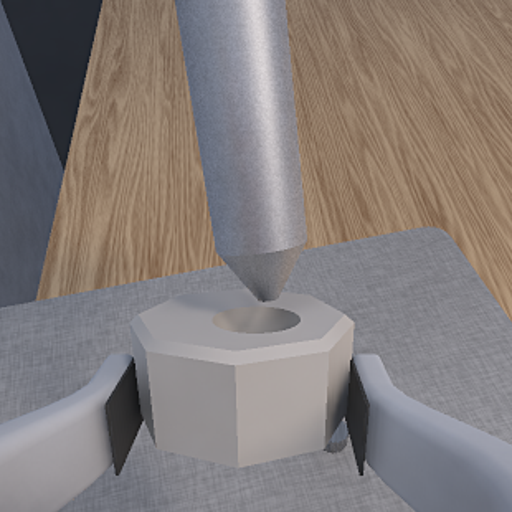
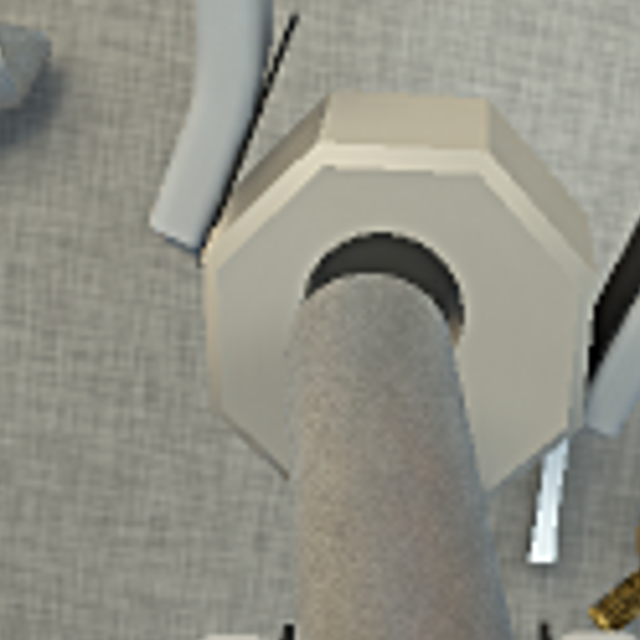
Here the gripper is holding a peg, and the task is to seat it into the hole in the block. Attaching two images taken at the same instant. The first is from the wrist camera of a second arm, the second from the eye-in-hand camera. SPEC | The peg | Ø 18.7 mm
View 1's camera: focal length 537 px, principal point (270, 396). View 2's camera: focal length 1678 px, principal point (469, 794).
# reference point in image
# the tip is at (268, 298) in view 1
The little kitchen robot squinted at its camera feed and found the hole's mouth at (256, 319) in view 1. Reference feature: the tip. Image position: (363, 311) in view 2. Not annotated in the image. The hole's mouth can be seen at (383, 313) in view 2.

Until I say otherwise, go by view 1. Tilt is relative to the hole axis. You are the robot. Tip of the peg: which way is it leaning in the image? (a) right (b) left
a
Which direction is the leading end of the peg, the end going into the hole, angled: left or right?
right
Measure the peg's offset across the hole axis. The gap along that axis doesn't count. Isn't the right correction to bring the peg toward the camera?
No
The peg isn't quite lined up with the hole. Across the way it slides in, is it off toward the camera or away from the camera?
toward
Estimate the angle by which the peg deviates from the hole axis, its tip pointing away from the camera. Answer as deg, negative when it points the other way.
0
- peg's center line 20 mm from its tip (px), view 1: (255, 199)
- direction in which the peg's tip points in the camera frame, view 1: [0.12, 0.90, 0.43]
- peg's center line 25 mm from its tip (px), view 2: (376, 412)
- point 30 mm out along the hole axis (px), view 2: (368, 419)
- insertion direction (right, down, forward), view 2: [0.01, -0.60, 0.80]
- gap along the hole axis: 4.8 mm
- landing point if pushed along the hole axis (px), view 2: (366, 296)
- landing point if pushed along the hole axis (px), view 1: (268, 320)
